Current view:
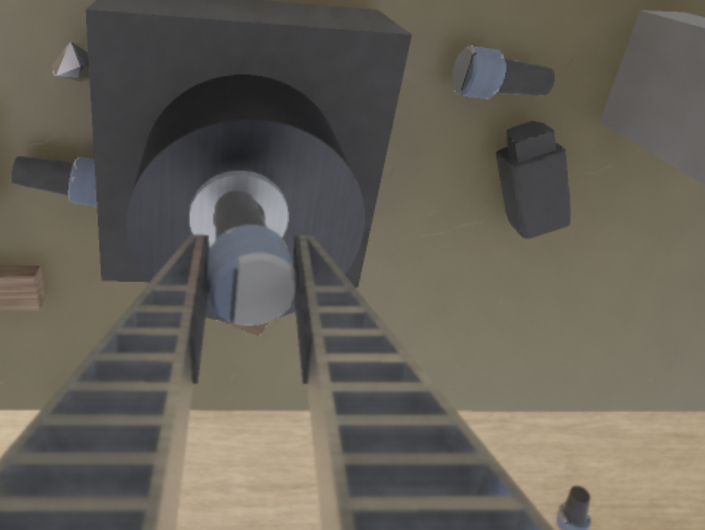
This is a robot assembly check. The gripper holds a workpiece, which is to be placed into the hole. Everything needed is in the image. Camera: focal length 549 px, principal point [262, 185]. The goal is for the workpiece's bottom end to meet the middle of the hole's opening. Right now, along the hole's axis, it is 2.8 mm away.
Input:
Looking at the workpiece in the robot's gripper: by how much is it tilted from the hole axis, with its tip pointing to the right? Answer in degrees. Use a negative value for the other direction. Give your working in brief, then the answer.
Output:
Tip at [235, 209]
30 mm back along its center line: [251, 278]
If it were straight, that would be at [239, 279]
The difference has a component of 12.0 px to the right
At about 4.61 px/mm, that's 12.0 / 4.61 = 2.6 mm
Its tail end leans asin(2.6 / 30) = 5° that way, so its tip points to the left
So: -5
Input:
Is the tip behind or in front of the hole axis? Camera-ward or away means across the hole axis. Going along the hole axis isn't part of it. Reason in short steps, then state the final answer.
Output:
Tip at [235, 209], hole at [239, 219]
Gap along the axis ≈ 2.8 mm
Pushed straight in, it lands at [235, 204]
Its miss has a component of 15.1 px toward the viewer
Scale that way ≈ 3.17 px/mm
Offset = 15.1 / 3.17 = 4.8 mm
So: in front
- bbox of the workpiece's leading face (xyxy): [214, 190, 257, 227]
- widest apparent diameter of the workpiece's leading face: 43 px
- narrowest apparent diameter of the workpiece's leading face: 37 px
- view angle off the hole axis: 31°
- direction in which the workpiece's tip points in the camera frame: [-0.16, -0.46, 0.87]
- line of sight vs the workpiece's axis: 31°
